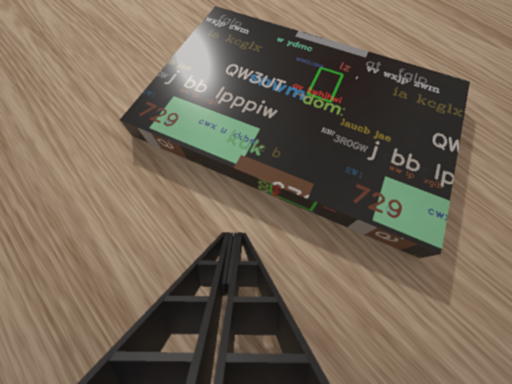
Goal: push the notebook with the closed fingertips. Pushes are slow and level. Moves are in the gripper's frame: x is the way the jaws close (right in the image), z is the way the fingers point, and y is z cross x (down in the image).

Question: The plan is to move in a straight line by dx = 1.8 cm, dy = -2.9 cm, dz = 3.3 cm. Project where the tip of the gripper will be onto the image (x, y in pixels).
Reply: [273, 150]

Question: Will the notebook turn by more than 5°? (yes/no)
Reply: no
